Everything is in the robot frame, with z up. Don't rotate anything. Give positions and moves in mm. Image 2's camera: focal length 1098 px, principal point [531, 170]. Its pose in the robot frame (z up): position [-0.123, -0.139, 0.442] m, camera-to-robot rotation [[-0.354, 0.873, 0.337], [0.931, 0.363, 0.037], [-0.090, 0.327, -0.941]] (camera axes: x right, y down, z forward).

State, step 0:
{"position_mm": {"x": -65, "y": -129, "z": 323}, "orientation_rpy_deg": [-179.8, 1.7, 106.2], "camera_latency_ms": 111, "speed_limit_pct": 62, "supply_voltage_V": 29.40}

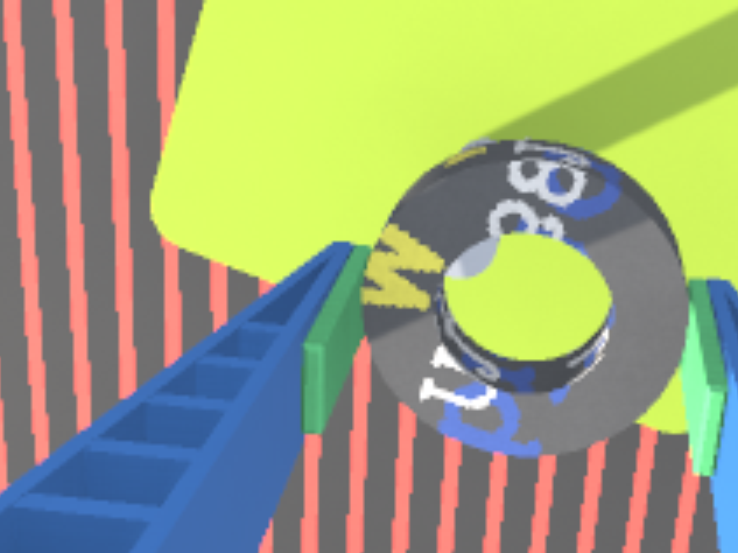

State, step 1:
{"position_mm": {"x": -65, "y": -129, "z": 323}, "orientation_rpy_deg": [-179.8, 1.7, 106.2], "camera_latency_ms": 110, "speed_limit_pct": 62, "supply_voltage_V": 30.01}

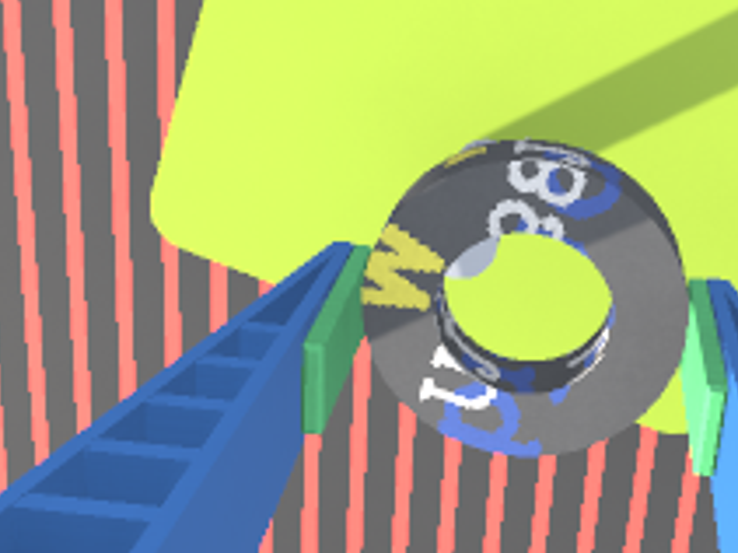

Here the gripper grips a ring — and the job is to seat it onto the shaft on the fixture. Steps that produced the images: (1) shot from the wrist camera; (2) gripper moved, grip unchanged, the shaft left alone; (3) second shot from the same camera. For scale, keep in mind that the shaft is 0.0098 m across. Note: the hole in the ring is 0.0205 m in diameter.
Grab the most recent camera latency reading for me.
110 ms
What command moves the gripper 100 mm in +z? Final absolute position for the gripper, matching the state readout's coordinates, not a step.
{"x": -65, "y": -129, "z": 423}
